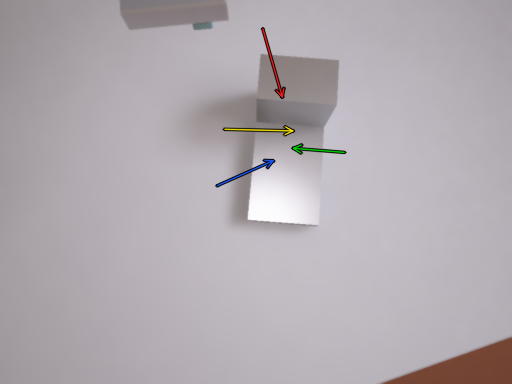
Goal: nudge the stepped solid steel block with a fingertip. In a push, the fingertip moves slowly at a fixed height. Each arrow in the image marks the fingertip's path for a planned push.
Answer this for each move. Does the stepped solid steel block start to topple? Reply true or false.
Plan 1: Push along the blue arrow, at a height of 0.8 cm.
false
